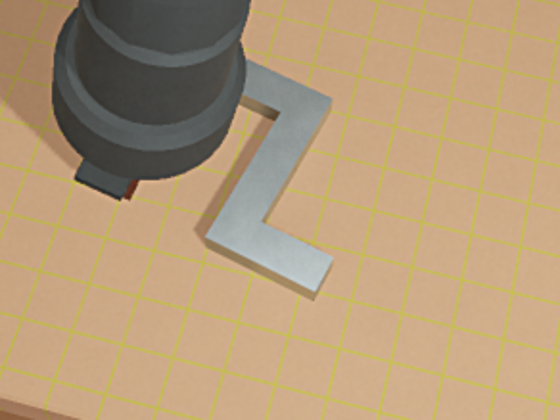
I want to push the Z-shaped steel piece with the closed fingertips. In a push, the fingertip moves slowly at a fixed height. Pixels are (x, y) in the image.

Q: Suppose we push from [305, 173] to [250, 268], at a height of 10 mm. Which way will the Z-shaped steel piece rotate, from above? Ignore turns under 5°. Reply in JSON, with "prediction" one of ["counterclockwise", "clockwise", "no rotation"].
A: {"prediction": "clockwise"}

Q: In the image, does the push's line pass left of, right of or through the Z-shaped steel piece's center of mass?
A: Right of it

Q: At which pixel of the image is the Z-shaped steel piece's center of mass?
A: [270, 171]
